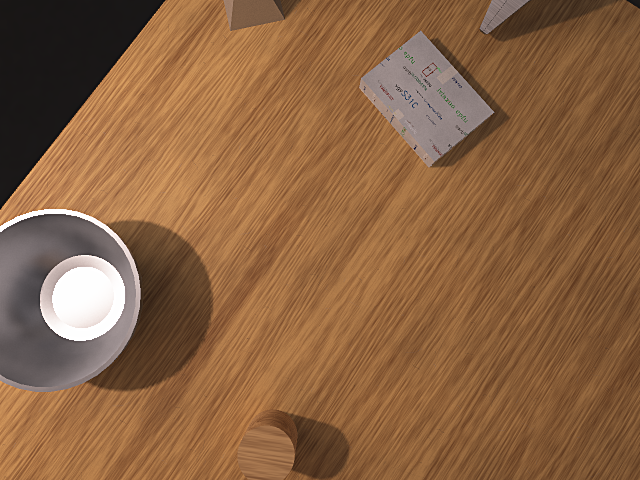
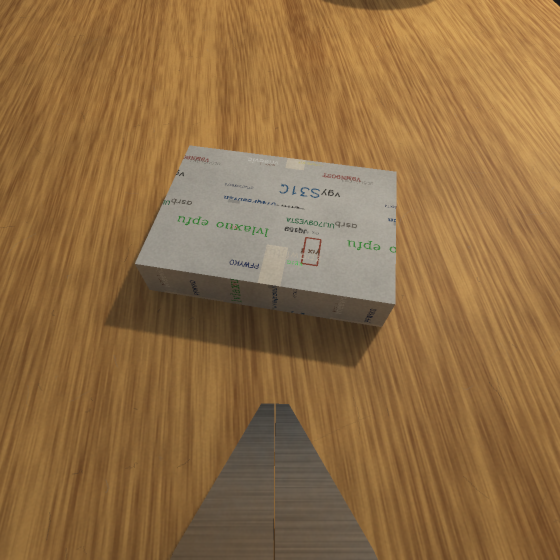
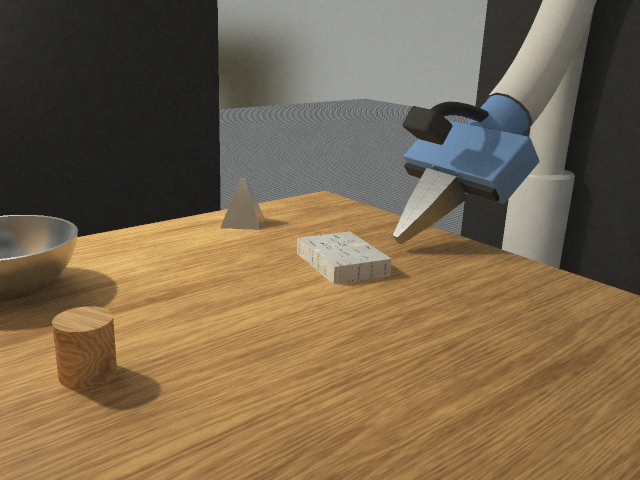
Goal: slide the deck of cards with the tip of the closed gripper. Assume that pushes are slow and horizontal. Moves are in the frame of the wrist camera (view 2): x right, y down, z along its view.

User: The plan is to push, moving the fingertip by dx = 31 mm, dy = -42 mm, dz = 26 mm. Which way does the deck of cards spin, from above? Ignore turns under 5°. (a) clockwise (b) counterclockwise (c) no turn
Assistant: b
